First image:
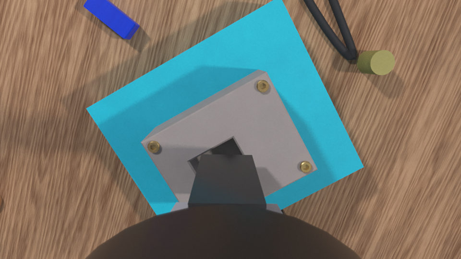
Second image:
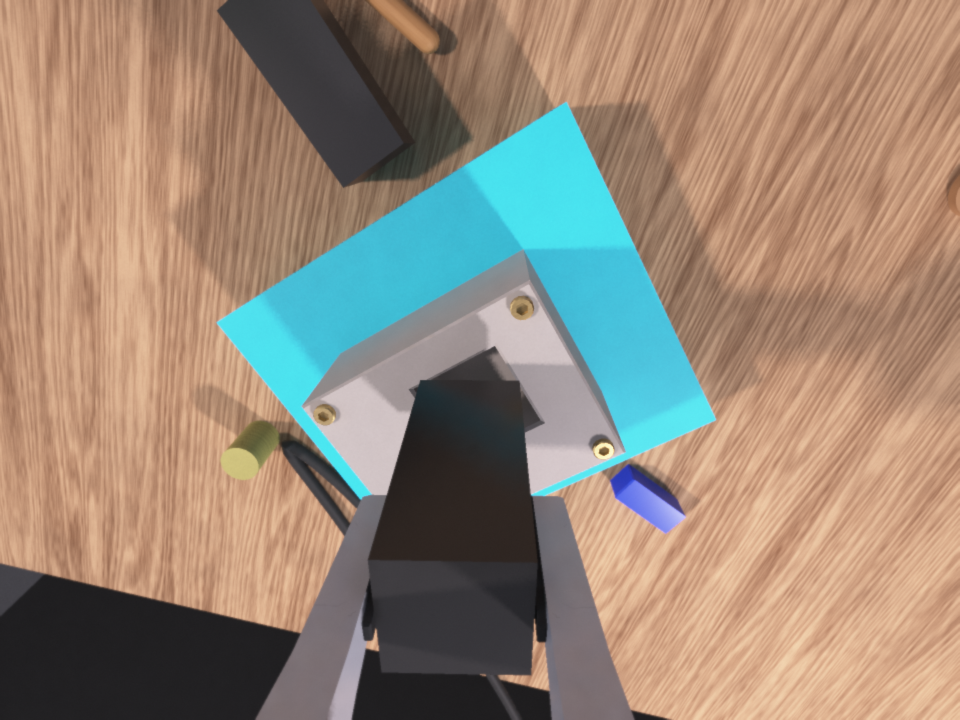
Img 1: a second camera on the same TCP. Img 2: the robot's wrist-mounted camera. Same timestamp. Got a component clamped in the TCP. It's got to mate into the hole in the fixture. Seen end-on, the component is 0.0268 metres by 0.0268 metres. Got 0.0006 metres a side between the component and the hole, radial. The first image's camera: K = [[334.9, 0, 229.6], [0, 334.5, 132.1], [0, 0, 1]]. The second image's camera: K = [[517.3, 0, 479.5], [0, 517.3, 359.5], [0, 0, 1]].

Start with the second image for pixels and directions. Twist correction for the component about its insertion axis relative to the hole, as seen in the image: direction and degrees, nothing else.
counterclockwise 30°
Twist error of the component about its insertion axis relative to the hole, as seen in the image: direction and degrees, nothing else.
clockwise 30°
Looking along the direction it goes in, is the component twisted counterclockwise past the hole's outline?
No.
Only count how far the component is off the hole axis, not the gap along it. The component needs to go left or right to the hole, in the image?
Right
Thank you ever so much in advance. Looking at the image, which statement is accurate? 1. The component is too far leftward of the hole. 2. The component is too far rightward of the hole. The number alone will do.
1
